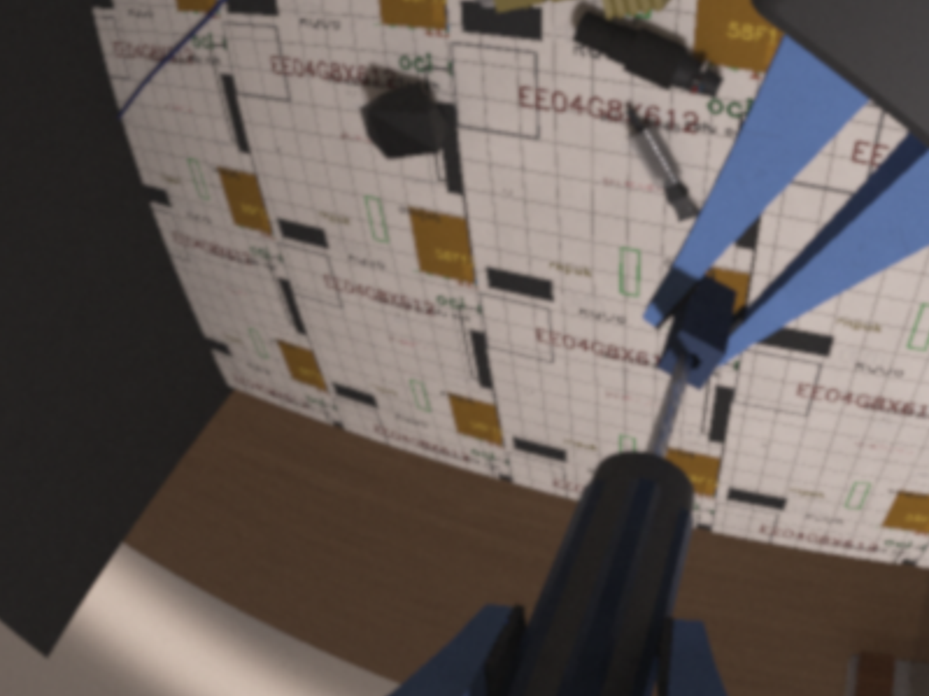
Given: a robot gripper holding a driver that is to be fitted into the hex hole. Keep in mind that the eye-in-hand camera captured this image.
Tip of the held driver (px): (685, 359)
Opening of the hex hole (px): (690, 361)
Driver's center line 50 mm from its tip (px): (630, 529)
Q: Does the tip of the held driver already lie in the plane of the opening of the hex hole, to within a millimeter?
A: Yes
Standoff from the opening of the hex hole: 0.2 mm
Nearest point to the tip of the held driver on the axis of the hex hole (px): (690, 362)
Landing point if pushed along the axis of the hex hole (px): (685, 358)
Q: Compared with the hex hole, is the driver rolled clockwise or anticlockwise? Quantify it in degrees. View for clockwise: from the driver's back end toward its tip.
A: Unclear from this view: somewhere between 17° clockwise and 21° anticlockwise. I'd look again from closer, or from another side.
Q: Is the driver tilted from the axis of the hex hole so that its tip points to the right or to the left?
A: Right
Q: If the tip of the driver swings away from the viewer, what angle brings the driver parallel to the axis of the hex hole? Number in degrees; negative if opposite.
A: 0
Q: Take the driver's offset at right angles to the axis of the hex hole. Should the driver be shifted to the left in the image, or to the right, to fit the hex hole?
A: It should be shifted to the right.
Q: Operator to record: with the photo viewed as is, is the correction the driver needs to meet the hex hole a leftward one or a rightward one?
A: Rightward
